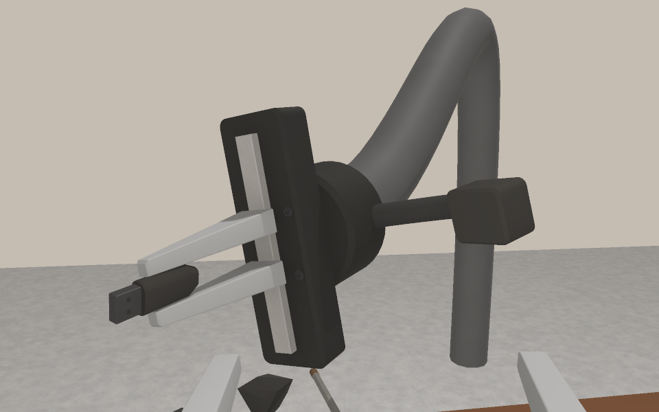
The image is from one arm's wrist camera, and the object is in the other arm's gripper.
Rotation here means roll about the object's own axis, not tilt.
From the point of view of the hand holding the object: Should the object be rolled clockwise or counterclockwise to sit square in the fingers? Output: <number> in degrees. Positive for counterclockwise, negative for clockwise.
-18
